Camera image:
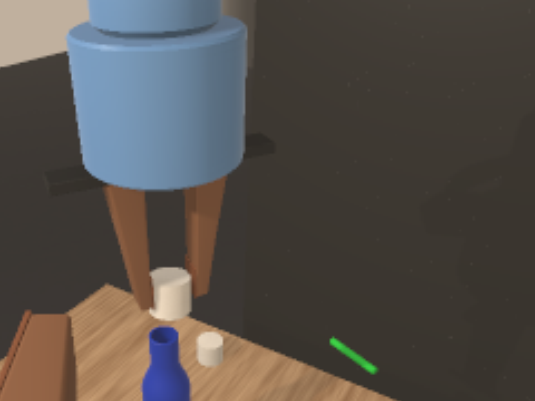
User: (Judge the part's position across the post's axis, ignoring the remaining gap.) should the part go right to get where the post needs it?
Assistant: no
